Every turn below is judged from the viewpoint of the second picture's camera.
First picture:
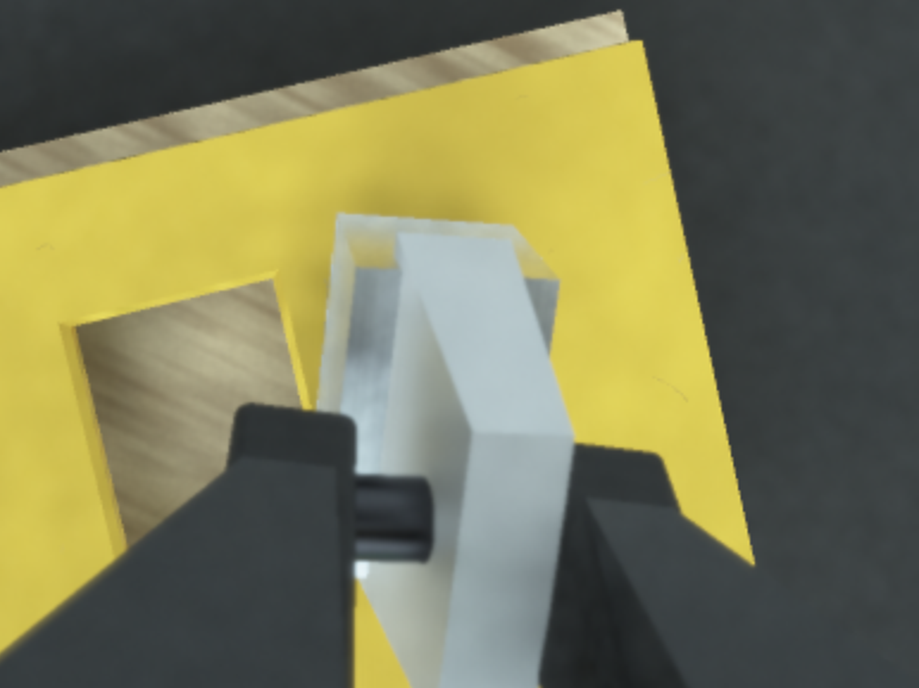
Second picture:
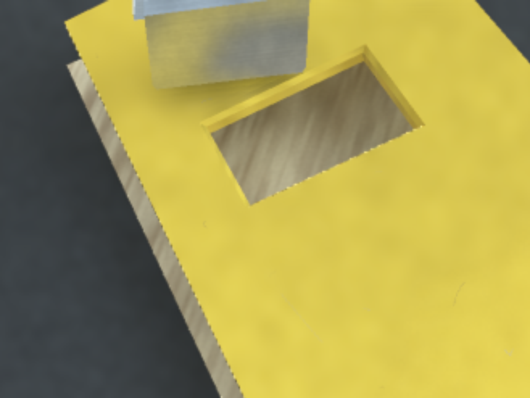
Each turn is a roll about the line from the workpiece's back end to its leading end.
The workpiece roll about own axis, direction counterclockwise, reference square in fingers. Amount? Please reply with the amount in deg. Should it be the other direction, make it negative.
+2
